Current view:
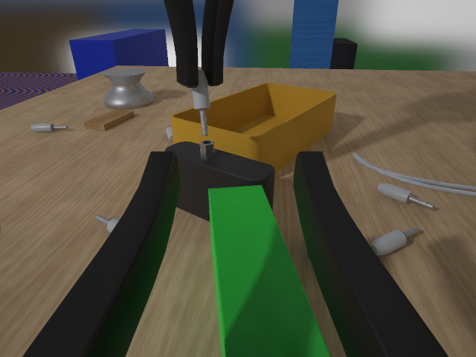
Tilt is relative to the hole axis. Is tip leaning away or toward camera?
toward
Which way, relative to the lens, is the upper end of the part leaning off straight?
Away from the lens
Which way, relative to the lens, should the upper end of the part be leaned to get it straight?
Toward the lens
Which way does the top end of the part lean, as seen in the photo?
Left
